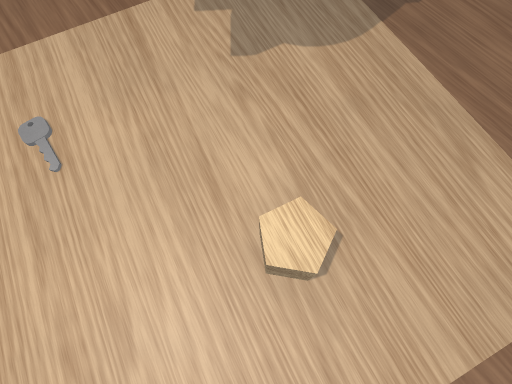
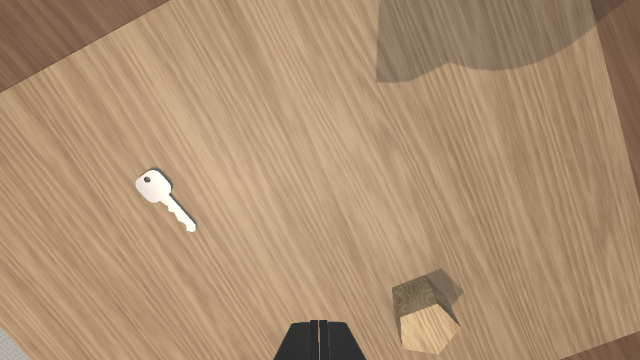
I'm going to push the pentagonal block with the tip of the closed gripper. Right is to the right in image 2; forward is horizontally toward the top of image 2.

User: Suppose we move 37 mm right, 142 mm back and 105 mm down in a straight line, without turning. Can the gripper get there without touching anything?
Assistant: Yes
